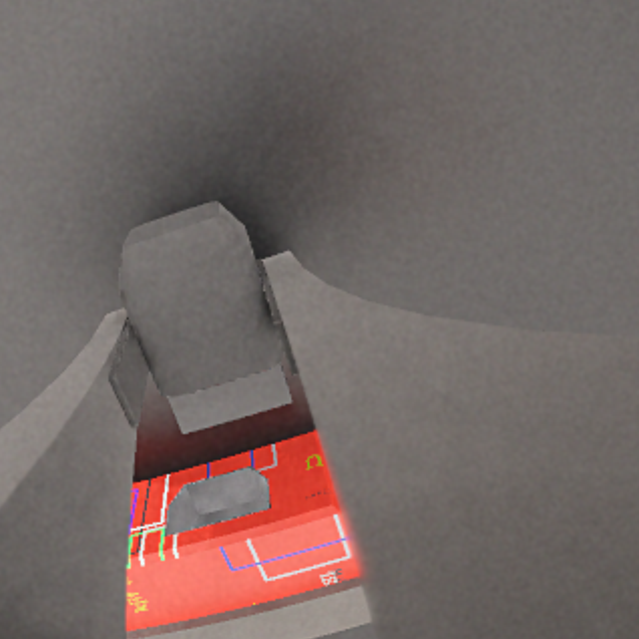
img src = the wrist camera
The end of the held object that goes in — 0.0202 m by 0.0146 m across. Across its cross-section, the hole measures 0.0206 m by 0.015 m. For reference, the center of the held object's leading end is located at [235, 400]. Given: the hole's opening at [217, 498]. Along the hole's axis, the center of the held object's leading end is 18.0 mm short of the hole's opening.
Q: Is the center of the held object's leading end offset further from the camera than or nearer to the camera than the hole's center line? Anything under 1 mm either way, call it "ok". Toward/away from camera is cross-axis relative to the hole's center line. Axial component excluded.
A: Further

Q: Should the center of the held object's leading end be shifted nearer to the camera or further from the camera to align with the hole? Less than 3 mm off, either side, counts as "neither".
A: neither

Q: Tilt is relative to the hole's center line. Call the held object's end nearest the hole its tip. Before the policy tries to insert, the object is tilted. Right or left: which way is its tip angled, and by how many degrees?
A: Left, 2 degrees

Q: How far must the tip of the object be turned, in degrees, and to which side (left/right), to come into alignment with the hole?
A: 2 degrees, right

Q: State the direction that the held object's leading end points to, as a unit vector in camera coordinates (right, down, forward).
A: [0.31, 0.89, 0.33]

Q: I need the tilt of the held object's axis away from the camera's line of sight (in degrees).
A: 62°

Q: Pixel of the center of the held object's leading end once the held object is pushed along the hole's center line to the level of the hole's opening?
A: [264, 473]

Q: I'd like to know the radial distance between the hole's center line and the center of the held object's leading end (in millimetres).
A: 11 mm
